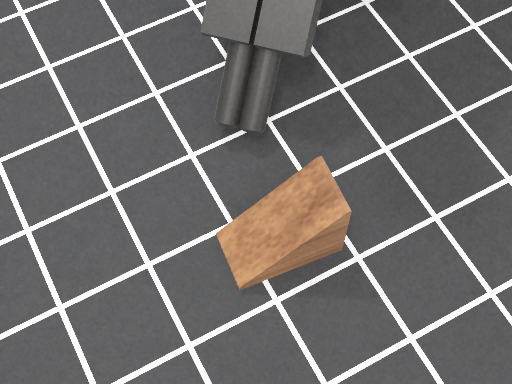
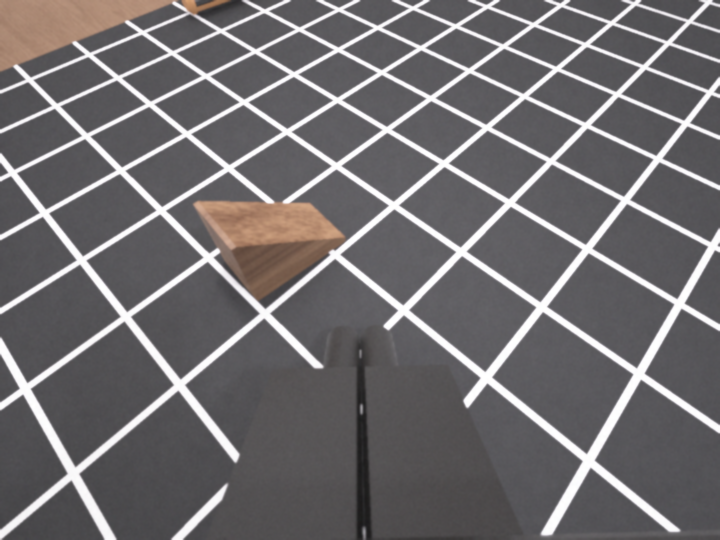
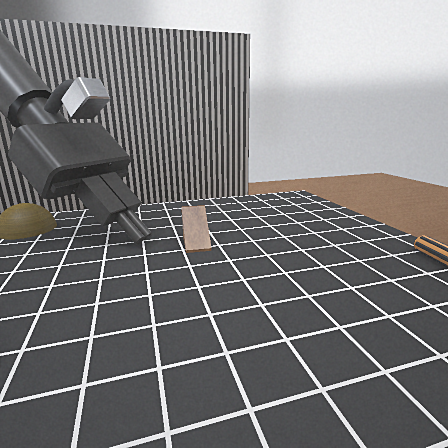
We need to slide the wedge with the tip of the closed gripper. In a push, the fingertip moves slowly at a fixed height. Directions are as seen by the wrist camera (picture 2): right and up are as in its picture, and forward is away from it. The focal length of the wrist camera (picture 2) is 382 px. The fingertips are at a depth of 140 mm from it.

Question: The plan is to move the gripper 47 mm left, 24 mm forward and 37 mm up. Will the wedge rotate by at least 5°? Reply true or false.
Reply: true

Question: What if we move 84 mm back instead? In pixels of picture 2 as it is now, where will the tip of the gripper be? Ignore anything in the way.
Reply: (359, 444)
